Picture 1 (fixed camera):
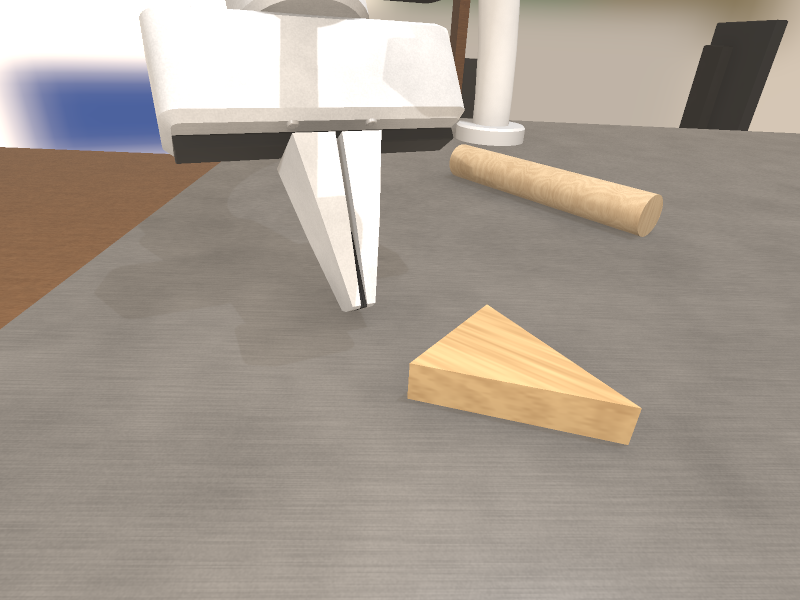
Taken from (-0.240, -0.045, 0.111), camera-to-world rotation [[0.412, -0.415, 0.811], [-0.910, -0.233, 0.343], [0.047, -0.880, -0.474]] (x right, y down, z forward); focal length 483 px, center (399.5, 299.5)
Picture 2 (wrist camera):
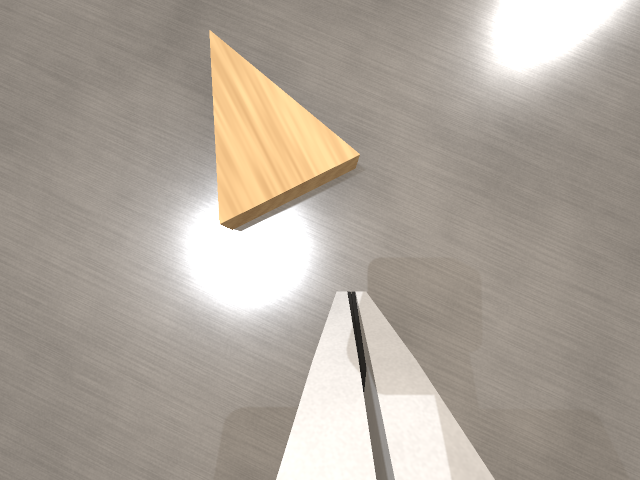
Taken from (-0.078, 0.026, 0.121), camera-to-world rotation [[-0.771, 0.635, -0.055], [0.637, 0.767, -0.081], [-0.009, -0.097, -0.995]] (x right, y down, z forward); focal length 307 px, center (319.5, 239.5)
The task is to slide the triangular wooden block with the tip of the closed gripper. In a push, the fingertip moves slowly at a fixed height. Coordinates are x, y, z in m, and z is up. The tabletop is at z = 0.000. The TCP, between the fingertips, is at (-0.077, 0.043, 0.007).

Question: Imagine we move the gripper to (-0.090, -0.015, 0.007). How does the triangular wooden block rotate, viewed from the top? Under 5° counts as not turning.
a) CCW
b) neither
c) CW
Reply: b
